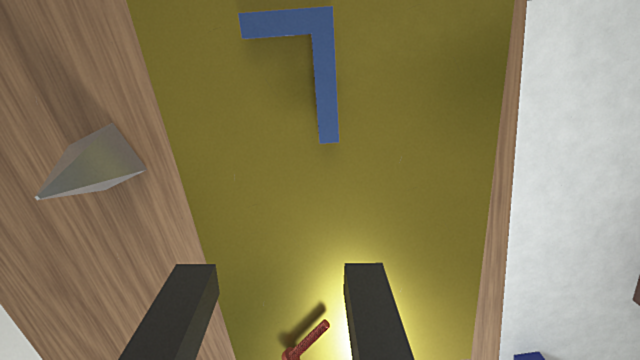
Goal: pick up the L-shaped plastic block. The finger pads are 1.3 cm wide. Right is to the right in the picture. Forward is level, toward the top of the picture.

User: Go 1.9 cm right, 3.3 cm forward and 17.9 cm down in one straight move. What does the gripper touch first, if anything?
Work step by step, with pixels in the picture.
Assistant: Path of the gripper's tip: (281, 277) to (320, 100)
Height above the table: 19.3 cm to 1.4 cm
Nothing is in the way.
Answer: Nothing
